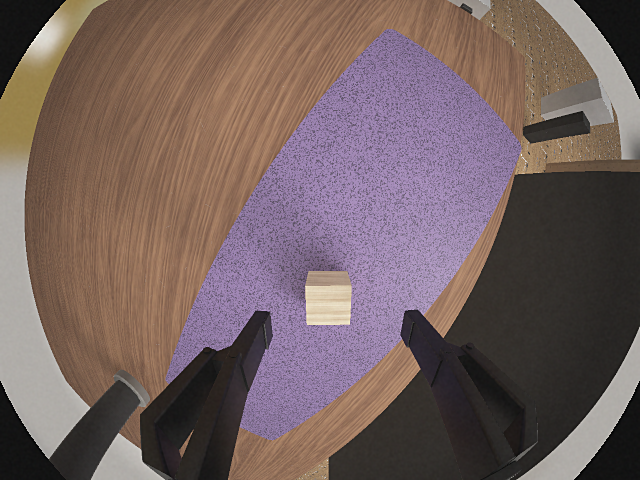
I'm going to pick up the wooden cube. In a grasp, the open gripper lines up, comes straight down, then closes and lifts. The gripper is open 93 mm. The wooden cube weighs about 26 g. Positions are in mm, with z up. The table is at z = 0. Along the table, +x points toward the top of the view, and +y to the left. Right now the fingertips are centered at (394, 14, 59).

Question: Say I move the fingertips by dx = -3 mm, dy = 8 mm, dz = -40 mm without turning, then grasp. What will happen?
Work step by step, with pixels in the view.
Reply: Open fingertips: (273, 302) and (378, 302)
Their height above the table: 19 mm
Way in: clear.
The fingers overlap it by 16 mm from their tips.
Width at the pads: 35 mm
Once gripped, the pads press on it head-on.
Weight: about 26 g
Center of mass: (328, 296), 6 mm horizontally from the middle of where it's gripped
The pads can hold that.
Answer: It's held firmly, and lifts cleanly.

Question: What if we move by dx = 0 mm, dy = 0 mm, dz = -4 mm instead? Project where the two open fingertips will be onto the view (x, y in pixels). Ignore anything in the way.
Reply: (272, 321) and (400, 320)

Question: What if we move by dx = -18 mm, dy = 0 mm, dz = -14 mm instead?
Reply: (277, 334) and (393, 333)

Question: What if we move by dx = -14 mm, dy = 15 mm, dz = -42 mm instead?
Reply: (267, 312) and (370, 313)

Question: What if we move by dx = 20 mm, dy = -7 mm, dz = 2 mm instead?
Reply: (278, 301) and (415, 299)

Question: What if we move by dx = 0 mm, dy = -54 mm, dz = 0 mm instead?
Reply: (349, 325) and (462, 315)

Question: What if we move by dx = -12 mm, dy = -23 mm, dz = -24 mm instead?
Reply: (307, 322) and (416, 318)

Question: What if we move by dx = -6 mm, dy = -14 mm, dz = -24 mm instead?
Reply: (295, 315) and (407, 313)

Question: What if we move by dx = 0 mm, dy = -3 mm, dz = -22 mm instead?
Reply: (281, 310) and (397, 309)
